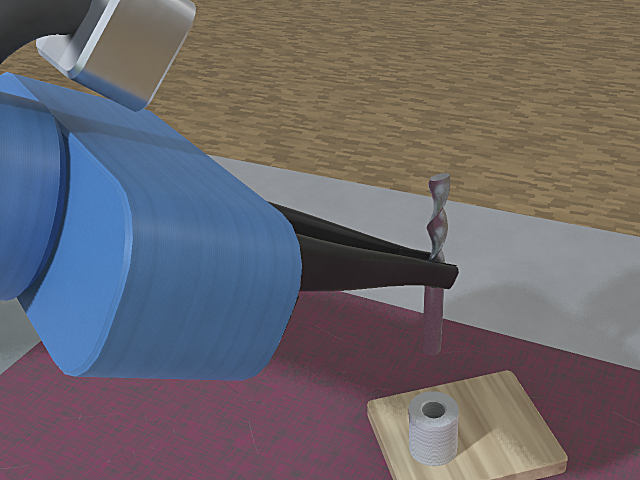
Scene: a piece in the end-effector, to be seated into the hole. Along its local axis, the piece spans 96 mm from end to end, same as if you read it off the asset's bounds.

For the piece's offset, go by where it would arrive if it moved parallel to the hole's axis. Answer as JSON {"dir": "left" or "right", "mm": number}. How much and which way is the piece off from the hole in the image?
{"dir": "left", "mm": 1.3}

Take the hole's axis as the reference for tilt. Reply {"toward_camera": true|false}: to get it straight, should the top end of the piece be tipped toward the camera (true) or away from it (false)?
{"toward_camera": false}

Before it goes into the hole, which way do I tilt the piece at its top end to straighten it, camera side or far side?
Far side

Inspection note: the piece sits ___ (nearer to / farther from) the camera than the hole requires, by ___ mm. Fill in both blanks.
Nearer to, 1.2 mm

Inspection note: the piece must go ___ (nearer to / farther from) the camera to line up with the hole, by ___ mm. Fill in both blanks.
Farther from, 1.2 mm
